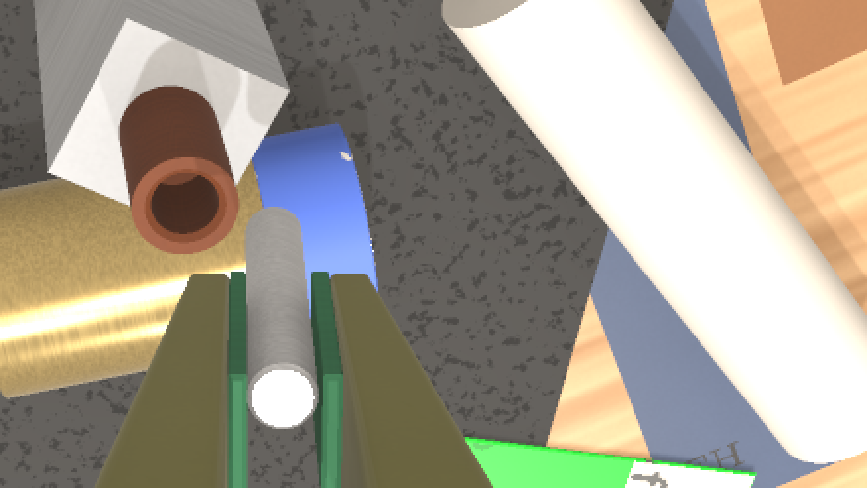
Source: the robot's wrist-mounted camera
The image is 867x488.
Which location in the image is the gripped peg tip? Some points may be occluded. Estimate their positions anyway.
[273, 232]
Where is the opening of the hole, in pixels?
[185, 206]
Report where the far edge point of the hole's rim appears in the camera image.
[193, 235]
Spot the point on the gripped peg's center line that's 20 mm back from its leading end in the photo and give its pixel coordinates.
[277, 292]
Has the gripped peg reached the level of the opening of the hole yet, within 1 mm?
Yes
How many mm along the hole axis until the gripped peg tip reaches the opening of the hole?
0.7 mm
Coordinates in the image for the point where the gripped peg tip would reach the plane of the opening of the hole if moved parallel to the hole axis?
[272, 229]
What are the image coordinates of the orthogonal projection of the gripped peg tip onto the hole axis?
[186, 209]
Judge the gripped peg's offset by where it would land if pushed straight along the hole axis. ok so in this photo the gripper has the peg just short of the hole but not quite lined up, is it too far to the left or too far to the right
too far to the right
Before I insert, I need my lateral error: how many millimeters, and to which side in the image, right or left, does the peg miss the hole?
8.8 mm, right
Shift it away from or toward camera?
Toward
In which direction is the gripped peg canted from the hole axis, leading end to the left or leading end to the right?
Right
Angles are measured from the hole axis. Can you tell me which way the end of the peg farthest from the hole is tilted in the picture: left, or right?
Left
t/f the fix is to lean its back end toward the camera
false
